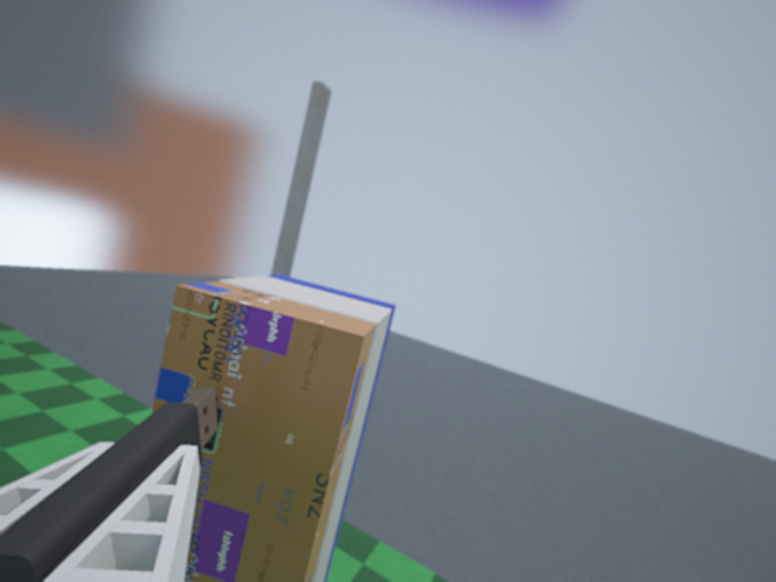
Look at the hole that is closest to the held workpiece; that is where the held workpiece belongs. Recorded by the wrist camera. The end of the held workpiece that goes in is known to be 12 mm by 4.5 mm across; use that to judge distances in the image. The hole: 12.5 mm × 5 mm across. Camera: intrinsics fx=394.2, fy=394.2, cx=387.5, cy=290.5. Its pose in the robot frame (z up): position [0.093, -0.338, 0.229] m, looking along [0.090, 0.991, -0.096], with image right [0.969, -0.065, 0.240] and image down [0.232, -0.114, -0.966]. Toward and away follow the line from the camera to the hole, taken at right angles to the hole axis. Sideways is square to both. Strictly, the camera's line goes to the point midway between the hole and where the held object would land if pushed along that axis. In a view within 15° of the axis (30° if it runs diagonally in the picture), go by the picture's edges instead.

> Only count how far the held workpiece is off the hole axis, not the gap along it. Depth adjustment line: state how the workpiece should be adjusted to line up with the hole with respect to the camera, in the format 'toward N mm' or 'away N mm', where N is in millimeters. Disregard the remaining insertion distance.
away 5 mm

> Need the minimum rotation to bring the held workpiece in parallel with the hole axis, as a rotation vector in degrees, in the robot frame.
[-6, 1, -6]

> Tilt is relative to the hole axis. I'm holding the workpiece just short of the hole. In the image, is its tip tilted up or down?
Up

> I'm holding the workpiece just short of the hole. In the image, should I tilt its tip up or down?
Down

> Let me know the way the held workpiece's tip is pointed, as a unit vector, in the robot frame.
[0.09, 0.99, 0.11]

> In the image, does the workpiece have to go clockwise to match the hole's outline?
Yes.

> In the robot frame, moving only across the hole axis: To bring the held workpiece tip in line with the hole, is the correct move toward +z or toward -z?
-z
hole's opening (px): [209, 427]
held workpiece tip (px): [208, 408]
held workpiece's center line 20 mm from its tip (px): [163, 453]
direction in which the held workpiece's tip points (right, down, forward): [0.05, -0.20, 0.98]
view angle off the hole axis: 38 degrees
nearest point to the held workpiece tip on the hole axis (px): [203, 432]
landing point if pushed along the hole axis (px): [214, 404]
